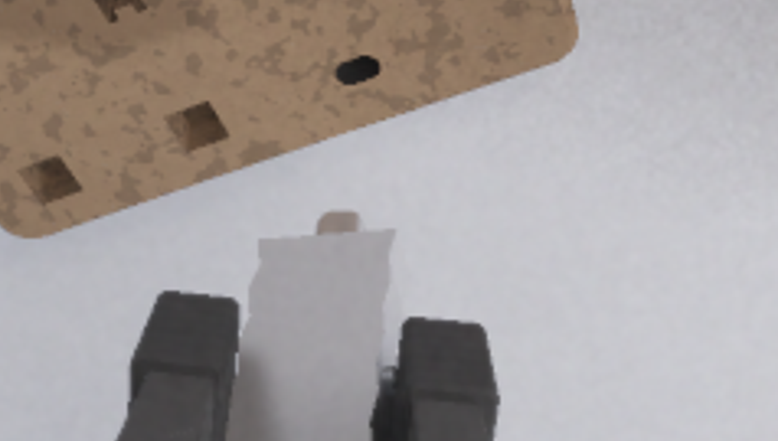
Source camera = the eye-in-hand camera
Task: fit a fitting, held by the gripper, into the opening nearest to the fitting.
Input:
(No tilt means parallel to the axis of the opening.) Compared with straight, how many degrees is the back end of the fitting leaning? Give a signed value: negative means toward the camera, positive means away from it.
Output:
+4.9°
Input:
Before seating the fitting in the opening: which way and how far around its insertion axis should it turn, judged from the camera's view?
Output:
counterclockwise 10.5°
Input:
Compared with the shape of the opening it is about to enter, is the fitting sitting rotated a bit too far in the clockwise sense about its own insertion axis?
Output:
Yes
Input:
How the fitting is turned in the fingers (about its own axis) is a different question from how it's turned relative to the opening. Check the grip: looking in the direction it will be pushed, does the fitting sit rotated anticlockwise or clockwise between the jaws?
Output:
It sits rotated anticlockwise between the jaws.
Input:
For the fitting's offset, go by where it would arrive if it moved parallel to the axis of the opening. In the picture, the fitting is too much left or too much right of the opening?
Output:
Too much left
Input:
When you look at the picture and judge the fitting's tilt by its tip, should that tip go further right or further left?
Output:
The tip should go further left.
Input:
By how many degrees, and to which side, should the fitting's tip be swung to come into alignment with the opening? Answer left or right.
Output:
6.6 degrees, left
